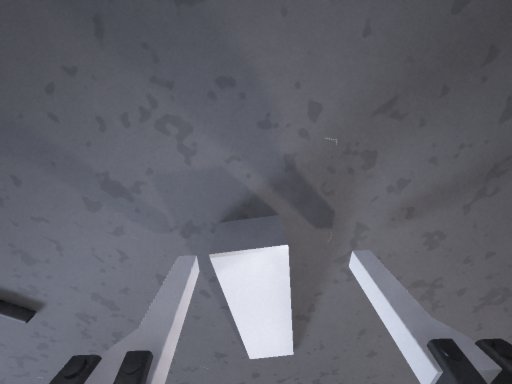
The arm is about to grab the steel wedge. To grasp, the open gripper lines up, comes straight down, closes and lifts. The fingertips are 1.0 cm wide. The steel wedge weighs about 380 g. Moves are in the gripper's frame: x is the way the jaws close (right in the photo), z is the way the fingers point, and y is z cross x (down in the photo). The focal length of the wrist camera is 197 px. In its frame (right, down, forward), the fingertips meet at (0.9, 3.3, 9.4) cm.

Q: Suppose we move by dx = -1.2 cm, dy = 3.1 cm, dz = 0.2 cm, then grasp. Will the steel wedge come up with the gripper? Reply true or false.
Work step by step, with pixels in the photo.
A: Open fingertips: (185, 304) and (317, 299)
Their height above the table: 1.1 cm
Way in: clear.
The fingers overlap it by 0.6 cm from their tips.
Width at the pads: 3.1 cm
Once gripped, the pads press on it about 5° from head-on.
Weight: about 380 g
Center of mass: (259, 292), 0.4 cm horizontally from the middle of where it's gripped
The pads can hold that.
Answer: true
